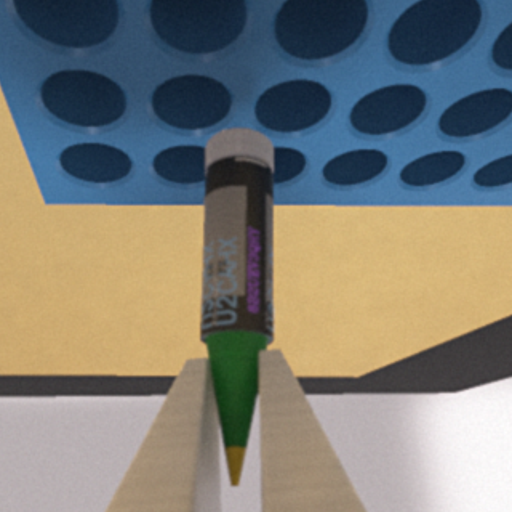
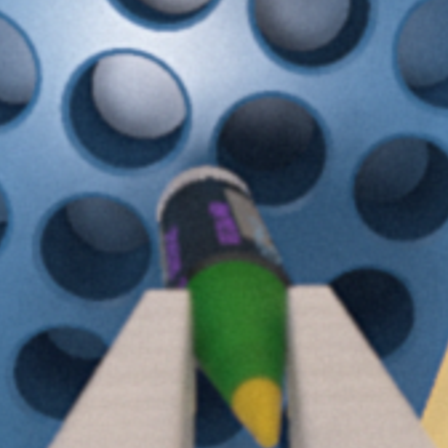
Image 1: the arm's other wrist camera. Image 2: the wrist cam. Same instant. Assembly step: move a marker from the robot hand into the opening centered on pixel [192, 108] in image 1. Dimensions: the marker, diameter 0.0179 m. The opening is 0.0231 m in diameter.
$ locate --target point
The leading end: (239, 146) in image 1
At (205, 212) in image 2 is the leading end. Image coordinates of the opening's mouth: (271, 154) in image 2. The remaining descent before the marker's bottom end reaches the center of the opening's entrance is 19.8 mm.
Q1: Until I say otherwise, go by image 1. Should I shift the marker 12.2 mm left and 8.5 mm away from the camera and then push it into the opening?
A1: Not yet. Tilt the marker's back end 5° right, pivoting on its leading end. Then make that move, and guide it straight in.
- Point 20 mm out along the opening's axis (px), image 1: (196, 168)
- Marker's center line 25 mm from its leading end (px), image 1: (238, 233)
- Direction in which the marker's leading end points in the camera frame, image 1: [0.01, -0.97, 0.25]
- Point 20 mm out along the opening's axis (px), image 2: (276, 176)
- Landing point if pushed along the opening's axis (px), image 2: (208, 187)
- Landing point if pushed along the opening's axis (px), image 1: (233, 84)

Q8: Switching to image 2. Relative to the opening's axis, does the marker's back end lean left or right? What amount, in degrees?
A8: 5° right

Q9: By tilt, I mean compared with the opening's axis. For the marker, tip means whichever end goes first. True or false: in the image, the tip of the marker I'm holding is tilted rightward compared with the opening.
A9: False
